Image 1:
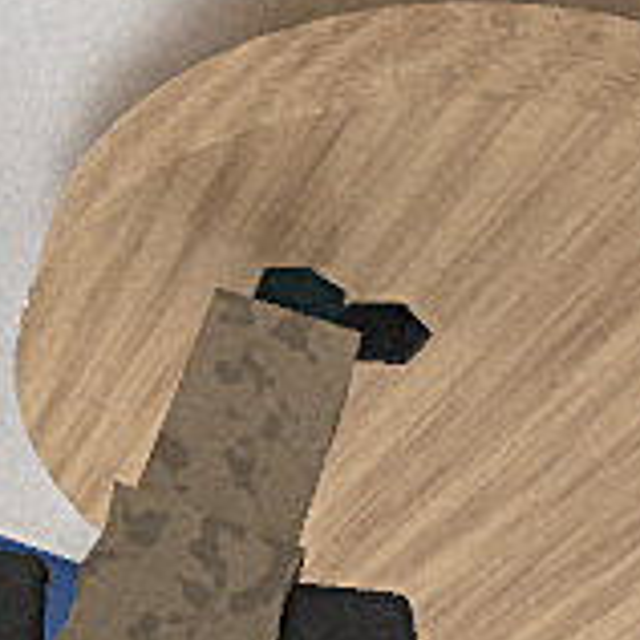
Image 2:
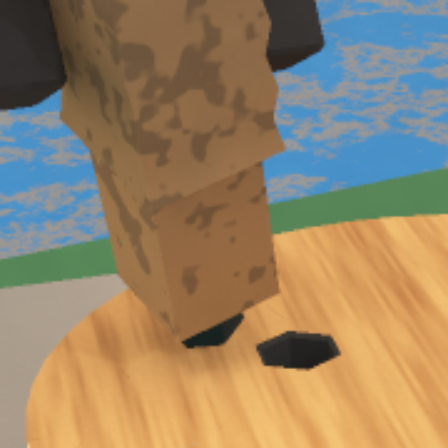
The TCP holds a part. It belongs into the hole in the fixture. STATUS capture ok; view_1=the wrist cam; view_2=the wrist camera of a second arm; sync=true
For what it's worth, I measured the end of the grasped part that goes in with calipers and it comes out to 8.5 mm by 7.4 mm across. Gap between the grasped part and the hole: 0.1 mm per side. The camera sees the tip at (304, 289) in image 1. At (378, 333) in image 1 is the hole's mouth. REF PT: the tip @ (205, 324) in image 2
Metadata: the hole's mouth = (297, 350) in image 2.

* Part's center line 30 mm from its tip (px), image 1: (187, 610)
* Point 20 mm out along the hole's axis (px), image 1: (364, 520)
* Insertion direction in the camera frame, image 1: [0.16, -0.71, 0.68]
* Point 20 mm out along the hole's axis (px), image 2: (289, 175)
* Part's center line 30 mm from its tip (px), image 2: (163, 94)
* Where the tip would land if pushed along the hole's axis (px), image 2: (207, 344)
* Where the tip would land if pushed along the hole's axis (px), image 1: (306, 269)

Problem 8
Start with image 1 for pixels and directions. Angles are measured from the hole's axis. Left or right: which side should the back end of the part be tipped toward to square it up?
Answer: Right

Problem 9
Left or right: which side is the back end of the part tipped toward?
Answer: Left

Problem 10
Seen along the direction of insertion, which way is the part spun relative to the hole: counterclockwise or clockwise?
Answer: It's spun counterclockwise.

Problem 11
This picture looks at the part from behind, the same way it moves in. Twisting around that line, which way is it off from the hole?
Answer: Counterclockwise.

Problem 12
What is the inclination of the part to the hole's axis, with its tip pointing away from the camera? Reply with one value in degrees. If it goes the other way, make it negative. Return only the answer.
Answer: -12

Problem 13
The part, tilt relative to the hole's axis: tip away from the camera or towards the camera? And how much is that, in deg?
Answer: Towards, 12°

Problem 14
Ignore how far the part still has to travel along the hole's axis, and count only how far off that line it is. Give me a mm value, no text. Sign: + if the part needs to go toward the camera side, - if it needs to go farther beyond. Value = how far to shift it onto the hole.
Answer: -7.6

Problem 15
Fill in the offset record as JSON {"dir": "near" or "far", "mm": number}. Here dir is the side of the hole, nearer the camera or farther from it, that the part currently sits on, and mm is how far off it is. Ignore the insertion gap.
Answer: {"dir": "near", "mm": 7.6}
